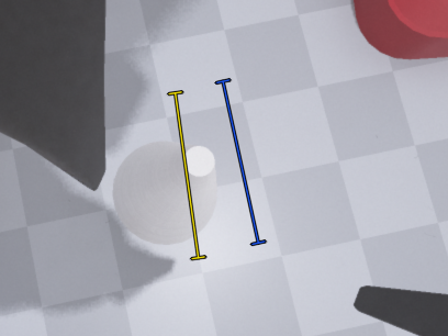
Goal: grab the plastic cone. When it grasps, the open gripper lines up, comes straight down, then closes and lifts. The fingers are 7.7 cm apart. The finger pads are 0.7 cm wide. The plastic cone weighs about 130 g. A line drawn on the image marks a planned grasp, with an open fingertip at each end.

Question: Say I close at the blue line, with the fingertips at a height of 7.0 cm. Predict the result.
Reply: The fingers miss it, and close on air.
